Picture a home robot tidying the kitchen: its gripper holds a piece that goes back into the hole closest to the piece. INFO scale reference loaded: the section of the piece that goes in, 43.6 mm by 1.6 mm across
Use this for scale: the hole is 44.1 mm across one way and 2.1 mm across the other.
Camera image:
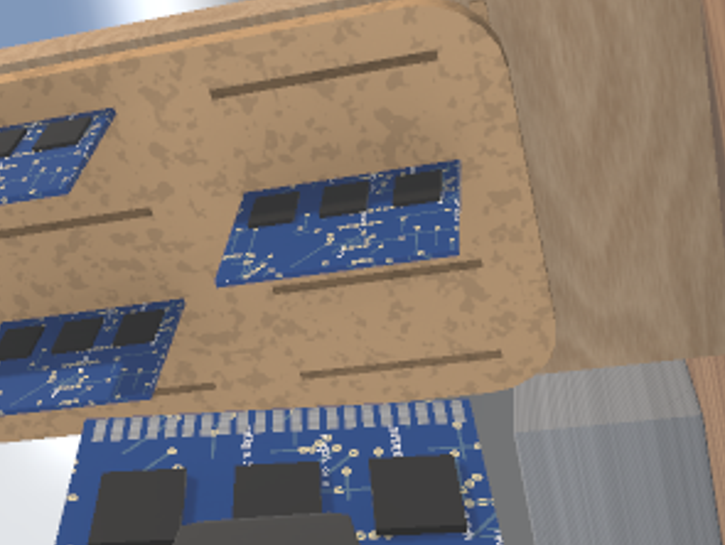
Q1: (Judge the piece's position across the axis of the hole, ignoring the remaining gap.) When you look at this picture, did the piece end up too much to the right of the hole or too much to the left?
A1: right

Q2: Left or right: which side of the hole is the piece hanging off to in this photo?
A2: right

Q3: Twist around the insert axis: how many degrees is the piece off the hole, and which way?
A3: 11°, clockwise

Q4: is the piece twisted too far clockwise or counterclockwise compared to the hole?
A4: clockwise

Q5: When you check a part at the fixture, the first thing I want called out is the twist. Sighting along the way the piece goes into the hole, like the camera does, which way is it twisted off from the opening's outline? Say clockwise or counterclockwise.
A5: clockwise

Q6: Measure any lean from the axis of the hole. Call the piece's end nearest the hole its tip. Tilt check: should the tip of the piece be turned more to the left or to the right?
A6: right

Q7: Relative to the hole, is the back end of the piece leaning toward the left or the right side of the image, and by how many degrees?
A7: Toward the right side, 8 degrees

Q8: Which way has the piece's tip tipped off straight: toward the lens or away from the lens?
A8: Away from the lens, by 4°.

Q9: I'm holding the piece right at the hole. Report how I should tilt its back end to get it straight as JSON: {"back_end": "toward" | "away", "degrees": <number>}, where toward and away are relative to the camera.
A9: {"back_end": "away", "degrees": 4}

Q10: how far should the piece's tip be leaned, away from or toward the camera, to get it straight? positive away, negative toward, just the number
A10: -4°

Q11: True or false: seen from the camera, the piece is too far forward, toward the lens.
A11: True
